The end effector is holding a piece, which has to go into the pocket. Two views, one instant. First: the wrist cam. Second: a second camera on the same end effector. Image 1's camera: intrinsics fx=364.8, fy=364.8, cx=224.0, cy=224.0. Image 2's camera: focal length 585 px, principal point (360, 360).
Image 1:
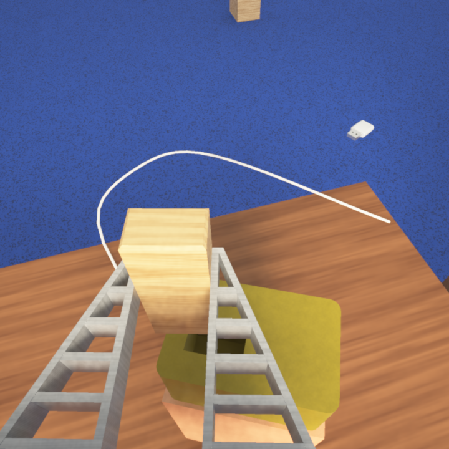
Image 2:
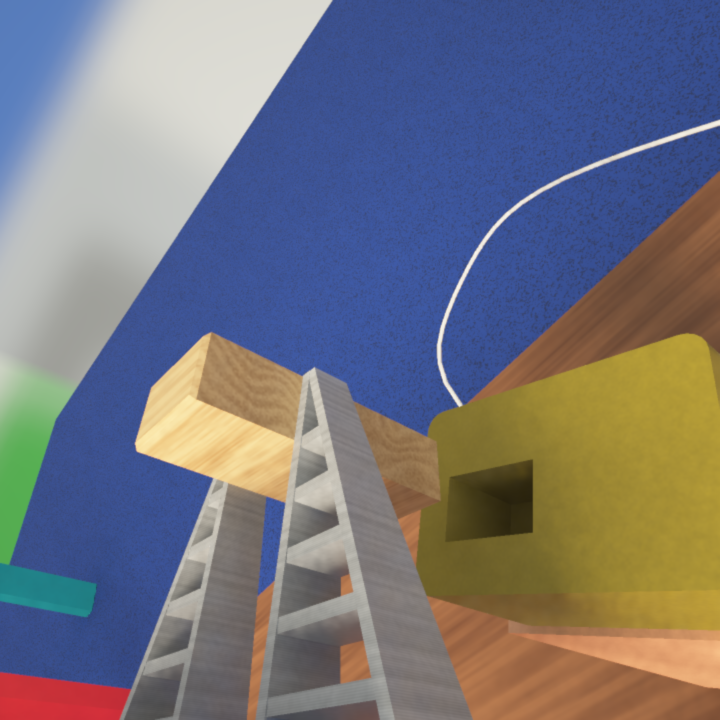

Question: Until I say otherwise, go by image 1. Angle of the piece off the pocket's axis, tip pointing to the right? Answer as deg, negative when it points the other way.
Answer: 0.0

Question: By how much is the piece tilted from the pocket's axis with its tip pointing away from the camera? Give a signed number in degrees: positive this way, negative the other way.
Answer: 0.0

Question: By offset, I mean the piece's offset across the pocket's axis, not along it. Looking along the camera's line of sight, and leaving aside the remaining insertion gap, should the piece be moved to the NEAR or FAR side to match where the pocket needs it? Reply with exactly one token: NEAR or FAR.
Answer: NEAR

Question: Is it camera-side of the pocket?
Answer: No.

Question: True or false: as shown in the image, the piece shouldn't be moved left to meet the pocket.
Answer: True

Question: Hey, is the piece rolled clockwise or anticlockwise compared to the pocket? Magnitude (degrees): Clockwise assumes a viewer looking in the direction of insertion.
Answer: 10.8° anticlockwise

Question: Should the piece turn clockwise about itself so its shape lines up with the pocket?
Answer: Yes
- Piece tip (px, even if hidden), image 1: (187, 317)
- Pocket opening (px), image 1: (216, 337)
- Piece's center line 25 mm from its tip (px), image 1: (178, 282)
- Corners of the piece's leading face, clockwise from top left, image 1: (162, 302), (214, 302), (213, 332), (158, 331)
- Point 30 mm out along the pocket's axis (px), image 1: (213, 302)
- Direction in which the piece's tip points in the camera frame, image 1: [0.02, 0.61, 0.79]
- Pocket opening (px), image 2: (487, 502)
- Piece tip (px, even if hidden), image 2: (405, 488)
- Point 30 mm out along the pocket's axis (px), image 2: (379, 454)
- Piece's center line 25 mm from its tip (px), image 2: (308, 448)
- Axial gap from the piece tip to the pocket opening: 13.7 mm
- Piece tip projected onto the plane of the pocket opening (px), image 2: (450, 507)
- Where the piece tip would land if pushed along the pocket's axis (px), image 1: (190, 331)

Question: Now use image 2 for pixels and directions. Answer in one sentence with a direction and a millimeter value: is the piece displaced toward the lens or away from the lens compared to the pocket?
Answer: It is displaced 9.5 mm away from the lens.

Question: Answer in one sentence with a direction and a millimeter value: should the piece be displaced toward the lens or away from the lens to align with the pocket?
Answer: It should be displaced 9.5 mm toward the lens.
